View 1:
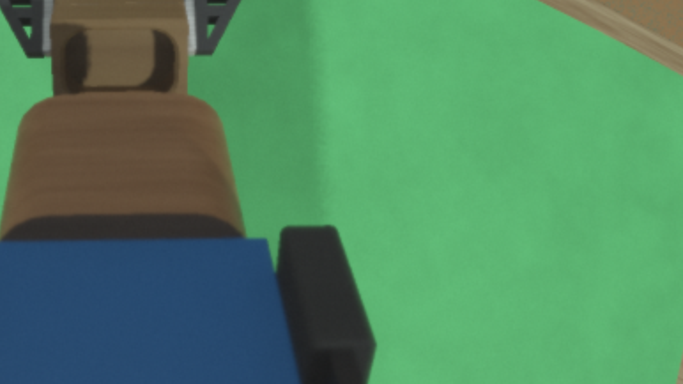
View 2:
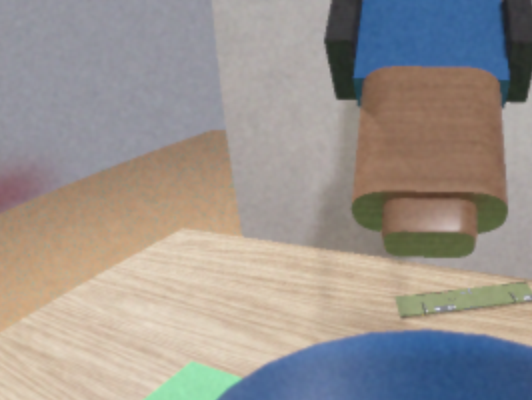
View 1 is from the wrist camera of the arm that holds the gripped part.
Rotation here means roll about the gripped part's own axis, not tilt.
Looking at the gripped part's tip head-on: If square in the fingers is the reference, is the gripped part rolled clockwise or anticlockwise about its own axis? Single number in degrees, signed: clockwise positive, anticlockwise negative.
0
